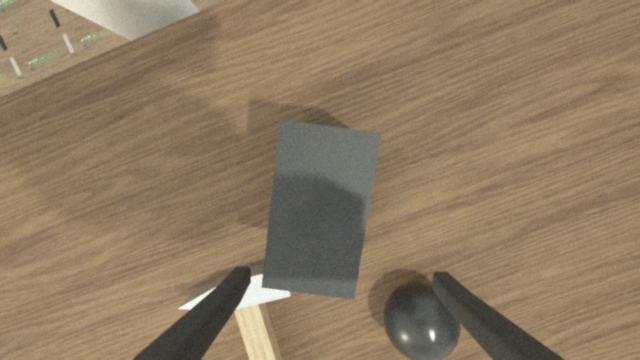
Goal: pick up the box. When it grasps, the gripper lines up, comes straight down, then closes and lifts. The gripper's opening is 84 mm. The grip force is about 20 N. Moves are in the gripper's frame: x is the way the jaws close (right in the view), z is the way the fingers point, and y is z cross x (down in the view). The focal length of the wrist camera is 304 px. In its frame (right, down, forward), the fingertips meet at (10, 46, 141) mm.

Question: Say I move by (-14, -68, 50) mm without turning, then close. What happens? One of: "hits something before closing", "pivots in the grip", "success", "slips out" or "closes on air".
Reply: success

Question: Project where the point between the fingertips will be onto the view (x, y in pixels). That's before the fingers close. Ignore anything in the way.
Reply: (316, 131)

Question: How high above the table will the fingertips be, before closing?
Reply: 56 mm

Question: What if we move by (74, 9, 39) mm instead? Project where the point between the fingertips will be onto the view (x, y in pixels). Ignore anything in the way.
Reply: (461, 265)

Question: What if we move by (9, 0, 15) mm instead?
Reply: (357, 265)

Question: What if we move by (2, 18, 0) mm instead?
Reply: (344, 314)

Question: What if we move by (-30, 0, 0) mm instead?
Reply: (277, 276)

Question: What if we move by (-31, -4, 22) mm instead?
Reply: (280, 250)

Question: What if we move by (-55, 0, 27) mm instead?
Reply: (238, 253)

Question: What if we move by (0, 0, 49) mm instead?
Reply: (336, 242)
